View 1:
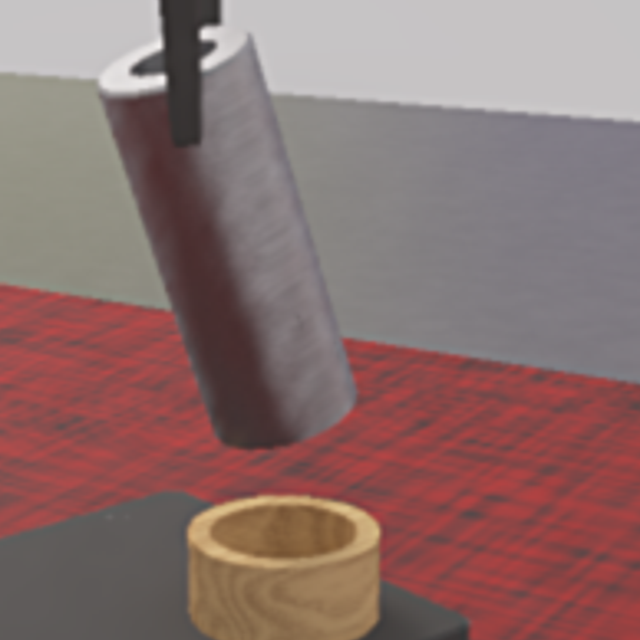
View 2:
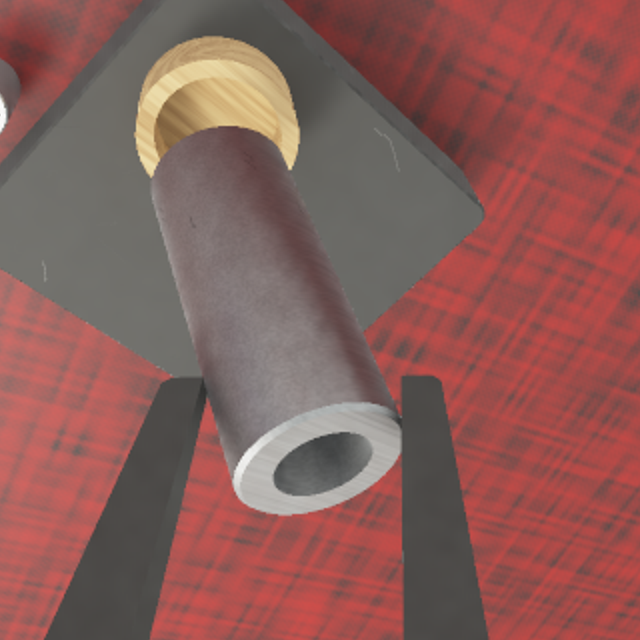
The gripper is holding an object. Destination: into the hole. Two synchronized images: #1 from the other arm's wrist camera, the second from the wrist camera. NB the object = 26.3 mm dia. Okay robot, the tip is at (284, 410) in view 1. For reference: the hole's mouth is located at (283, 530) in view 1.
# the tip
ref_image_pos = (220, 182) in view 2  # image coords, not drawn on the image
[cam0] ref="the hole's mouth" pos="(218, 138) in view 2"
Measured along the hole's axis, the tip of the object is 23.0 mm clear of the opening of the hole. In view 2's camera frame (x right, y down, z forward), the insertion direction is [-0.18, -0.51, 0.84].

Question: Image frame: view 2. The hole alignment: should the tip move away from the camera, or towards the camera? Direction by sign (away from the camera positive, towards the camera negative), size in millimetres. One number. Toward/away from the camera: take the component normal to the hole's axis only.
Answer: 0

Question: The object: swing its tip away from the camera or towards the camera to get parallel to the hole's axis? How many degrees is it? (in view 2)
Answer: away, 14 deg

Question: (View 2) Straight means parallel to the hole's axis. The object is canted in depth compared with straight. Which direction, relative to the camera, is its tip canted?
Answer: Toward the camera

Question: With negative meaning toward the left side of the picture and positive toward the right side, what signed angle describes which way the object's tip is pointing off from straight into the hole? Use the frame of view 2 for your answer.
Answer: -11°

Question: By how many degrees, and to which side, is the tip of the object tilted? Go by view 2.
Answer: 11° to the left

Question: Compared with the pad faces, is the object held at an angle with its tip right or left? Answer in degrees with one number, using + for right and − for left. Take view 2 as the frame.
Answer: -20
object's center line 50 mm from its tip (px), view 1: (203, 152)
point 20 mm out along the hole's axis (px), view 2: (220, 177)
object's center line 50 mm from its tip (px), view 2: (292, 378)
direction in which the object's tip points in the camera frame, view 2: [-0.35, -0.69, 0.64]
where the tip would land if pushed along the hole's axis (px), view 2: (218, 137)
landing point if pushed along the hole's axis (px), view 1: (284, 530)

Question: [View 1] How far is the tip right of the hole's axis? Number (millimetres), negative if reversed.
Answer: 0
